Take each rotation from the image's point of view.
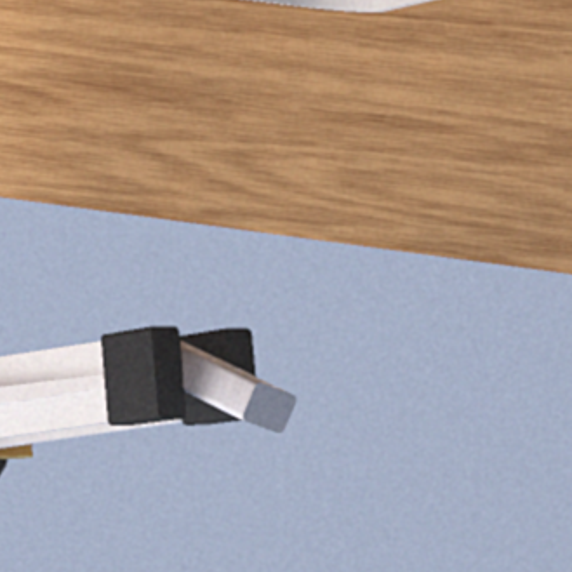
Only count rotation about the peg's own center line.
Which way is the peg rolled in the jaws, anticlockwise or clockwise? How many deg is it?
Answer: Clockwise, 13.1°
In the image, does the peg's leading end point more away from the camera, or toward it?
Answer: Toward
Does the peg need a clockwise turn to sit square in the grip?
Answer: No
